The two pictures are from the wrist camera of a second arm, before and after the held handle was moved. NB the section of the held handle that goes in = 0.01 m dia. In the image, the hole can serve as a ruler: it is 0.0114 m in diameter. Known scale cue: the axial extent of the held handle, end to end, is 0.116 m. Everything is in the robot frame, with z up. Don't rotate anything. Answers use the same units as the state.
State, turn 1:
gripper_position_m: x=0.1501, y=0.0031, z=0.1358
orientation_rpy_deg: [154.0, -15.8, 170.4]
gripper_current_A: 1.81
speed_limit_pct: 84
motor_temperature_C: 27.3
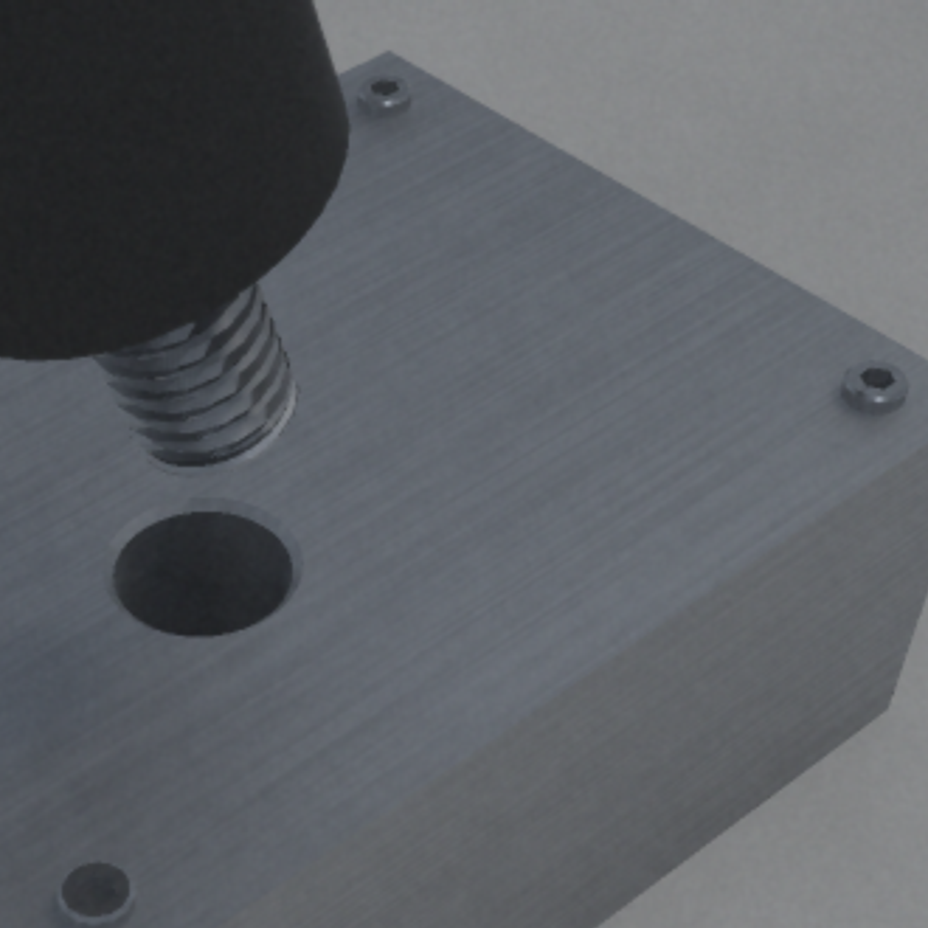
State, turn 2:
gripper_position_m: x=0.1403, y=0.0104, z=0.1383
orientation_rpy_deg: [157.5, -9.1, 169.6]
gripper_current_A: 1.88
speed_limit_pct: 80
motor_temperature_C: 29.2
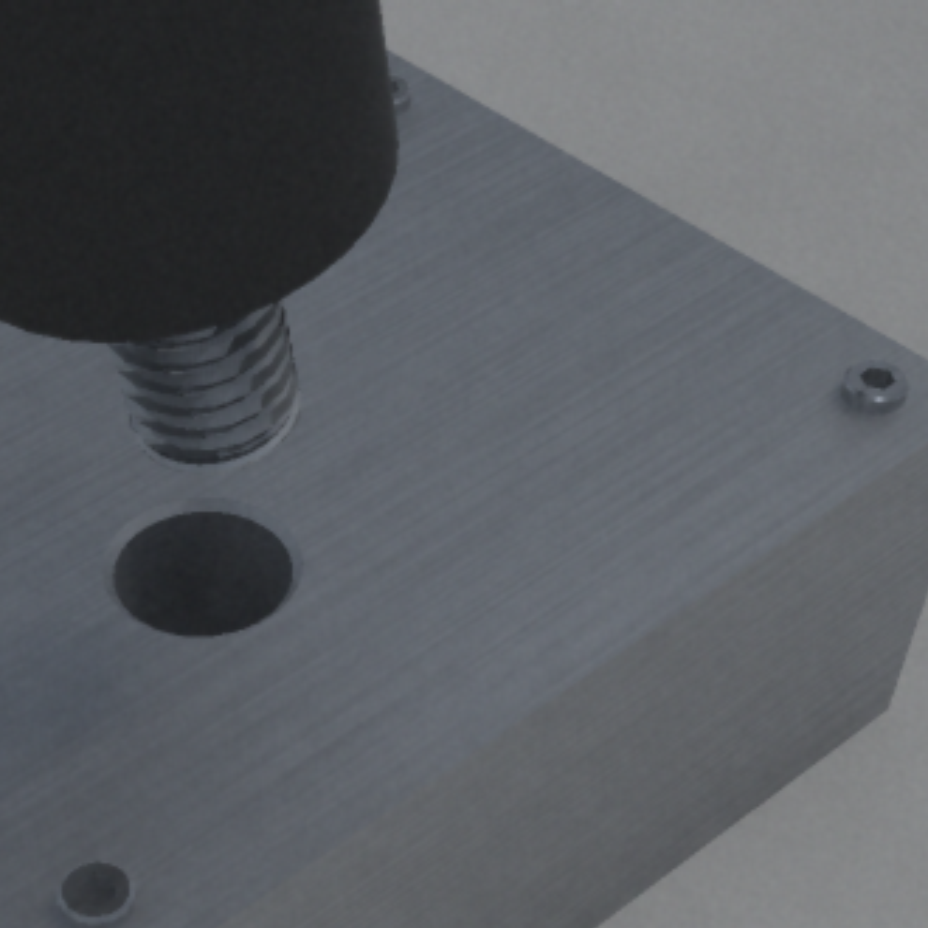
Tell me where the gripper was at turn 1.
x=0.1501, y=0.0031, z=0.1358

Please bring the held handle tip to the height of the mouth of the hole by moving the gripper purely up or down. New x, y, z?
x=0.1403, y=0.0104, z=0.1244
